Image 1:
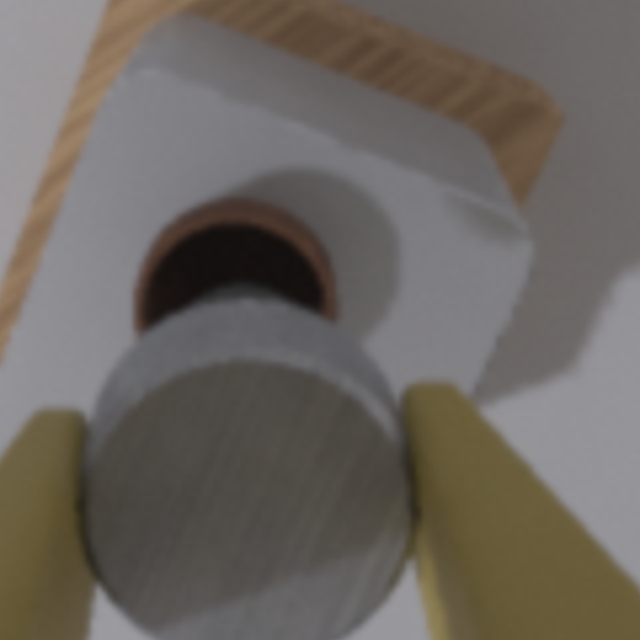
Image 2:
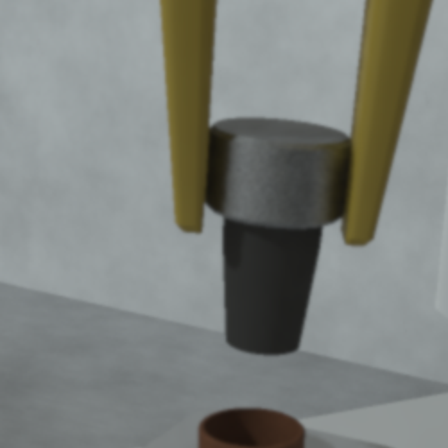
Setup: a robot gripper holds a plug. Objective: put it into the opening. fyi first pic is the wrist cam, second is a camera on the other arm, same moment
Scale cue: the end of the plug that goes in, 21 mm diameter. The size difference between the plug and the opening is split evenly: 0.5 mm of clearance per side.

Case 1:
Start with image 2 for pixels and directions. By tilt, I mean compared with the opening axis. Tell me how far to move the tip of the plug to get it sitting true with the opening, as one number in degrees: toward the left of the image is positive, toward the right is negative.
-2.4°
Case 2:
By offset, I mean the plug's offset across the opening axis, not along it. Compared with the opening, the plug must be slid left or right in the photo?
Left
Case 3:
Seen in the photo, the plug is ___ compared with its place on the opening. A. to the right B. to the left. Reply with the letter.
A
